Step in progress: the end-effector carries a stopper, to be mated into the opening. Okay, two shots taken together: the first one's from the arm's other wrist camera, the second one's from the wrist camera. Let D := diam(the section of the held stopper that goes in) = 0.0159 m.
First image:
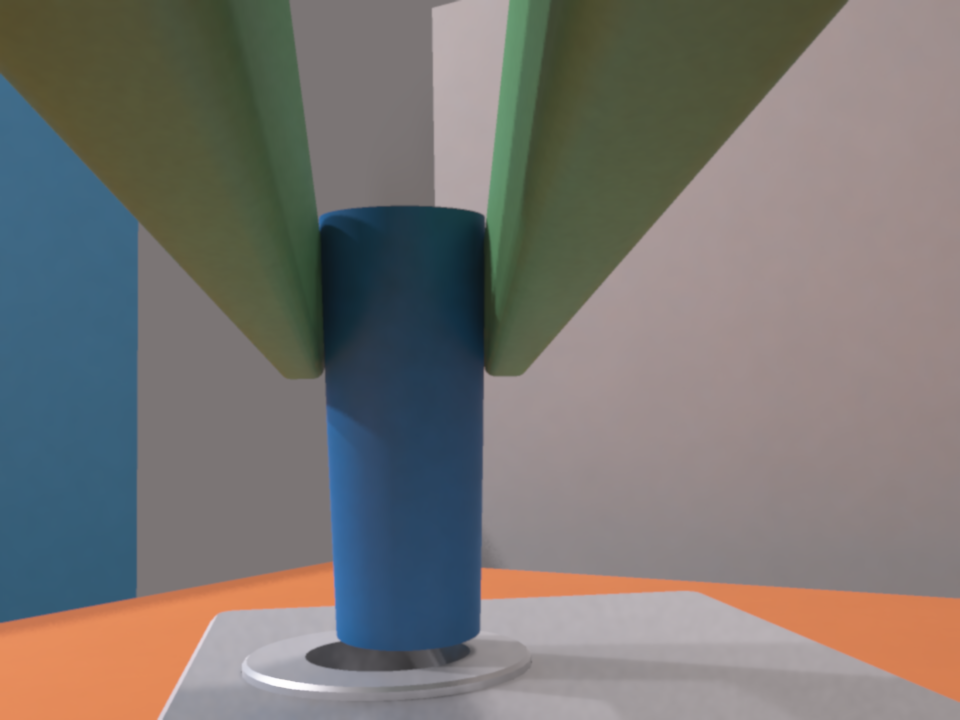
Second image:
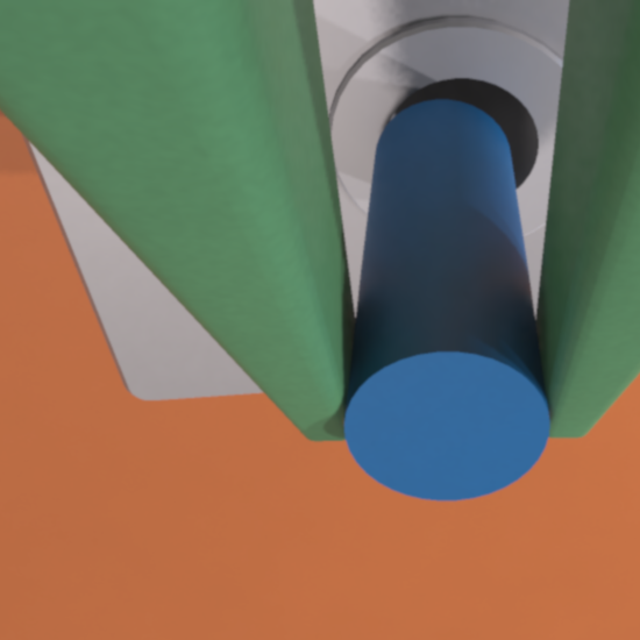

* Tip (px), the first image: (408, 631)
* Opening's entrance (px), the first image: (388, 652)
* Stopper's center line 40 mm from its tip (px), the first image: (402, 238)
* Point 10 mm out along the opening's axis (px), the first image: (387, 552)
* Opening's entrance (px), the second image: (462, 146)
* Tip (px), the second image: (443, 161)
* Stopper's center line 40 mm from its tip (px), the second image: (447, 413)
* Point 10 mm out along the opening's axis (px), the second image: (464, 201)
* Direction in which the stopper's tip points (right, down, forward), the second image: [-0.06, -0.68, 0.73]
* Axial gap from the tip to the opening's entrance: 1.9 mm
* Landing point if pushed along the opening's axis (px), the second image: (443, 151)
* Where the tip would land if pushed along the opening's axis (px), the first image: (409, 650)

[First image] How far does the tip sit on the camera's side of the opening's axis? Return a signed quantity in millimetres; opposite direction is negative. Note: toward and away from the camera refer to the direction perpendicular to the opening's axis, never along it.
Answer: -0.6

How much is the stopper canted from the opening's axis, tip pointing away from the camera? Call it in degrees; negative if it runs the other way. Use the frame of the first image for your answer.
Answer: +3

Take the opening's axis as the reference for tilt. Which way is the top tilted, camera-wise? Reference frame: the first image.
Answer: Toward the camera.

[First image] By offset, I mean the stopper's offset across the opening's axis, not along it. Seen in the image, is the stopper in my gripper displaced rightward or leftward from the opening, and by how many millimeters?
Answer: Rightward, 2.1 mm

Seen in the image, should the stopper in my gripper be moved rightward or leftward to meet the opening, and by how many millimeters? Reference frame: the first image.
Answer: Leftward, 2.1 mm

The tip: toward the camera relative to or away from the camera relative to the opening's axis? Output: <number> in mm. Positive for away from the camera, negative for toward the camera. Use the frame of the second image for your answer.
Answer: +0.6
